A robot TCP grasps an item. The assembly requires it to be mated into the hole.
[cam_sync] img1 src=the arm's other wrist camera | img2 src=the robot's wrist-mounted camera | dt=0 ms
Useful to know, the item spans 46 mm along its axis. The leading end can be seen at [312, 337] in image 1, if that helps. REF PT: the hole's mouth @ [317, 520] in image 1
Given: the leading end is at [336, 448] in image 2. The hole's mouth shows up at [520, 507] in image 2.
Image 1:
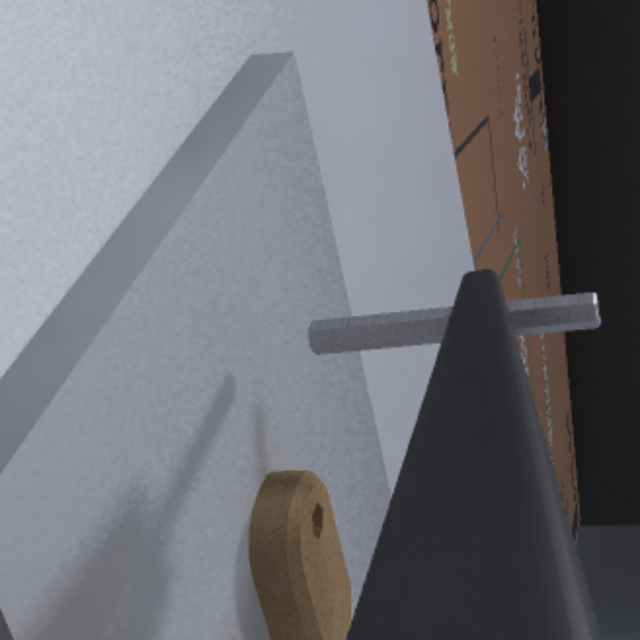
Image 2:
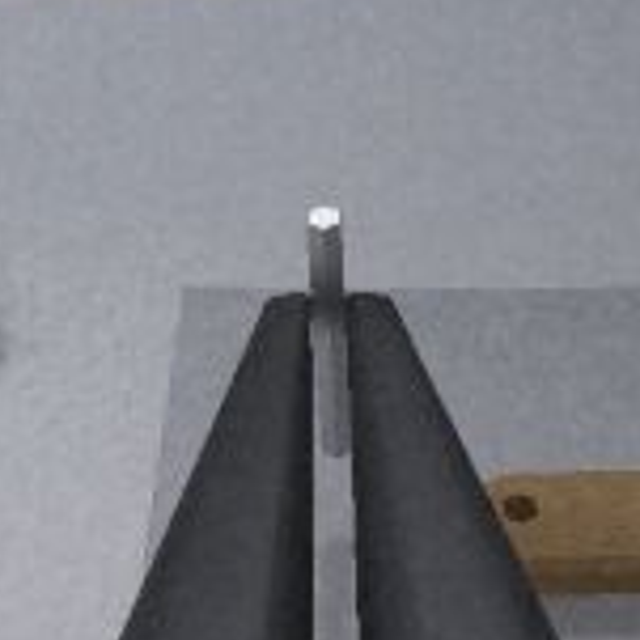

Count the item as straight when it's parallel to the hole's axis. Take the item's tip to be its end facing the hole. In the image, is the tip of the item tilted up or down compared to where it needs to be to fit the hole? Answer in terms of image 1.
down

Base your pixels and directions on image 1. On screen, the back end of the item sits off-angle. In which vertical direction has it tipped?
Up

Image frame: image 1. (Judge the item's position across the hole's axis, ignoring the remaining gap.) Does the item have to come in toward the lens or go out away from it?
out

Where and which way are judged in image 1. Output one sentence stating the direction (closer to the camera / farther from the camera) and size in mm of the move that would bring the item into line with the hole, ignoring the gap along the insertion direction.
Move it 10.2 mm farther from the camera.
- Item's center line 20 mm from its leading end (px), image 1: [432, 326]
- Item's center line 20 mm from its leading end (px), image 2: [331, 357]
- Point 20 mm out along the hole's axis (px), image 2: [533, 424]
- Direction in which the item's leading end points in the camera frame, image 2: [0.05, 0.83, 0.55]
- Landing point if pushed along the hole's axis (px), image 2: [336, 457]
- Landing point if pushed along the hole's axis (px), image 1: [299, 338]

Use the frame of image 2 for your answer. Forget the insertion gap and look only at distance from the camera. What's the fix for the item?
Move it toward the camera.

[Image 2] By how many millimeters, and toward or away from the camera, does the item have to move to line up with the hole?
8.1 mm toward the camera.
